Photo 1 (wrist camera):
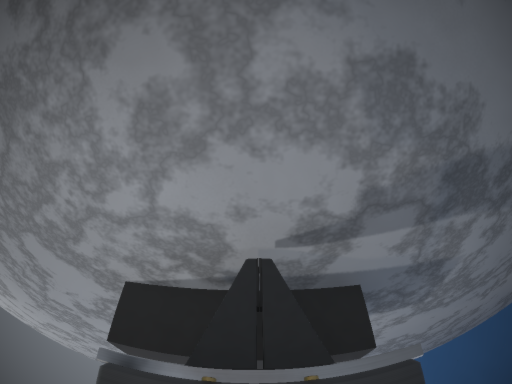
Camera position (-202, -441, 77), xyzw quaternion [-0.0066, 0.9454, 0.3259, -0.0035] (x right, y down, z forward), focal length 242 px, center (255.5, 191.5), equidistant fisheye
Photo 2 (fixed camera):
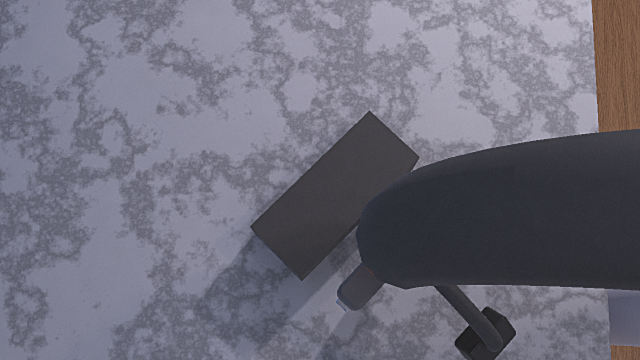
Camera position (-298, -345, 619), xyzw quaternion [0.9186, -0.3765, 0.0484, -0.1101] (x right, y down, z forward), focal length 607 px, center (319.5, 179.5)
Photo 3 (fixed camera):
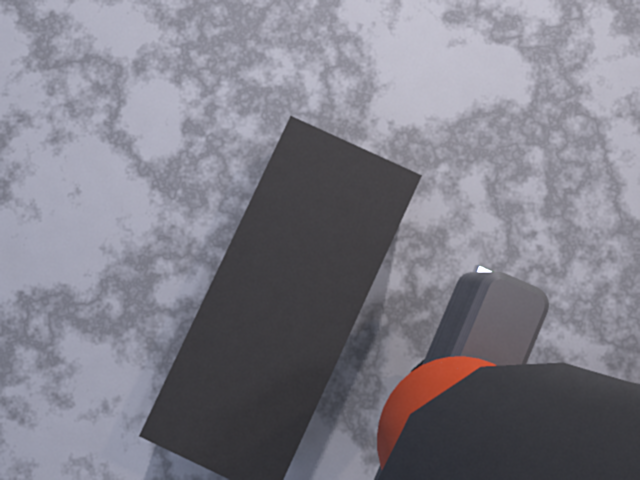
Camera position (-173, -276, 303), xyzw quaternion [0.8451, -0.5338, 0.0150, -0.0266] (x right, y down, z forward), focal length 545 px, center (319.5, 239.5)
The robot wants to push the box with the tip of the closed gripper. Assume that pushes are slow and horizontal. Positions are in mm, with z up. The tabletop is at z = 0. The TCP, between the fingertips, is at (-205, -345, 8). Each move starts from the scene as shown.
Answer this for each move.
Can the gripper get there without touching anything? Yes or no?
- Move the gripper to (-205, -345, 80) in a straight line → Yes
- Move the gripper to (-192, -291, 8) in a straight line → No
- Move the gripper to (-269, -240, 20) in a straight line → No
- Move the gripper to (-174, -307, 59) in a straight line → Yes
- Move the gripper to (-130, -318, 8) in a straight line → Yes
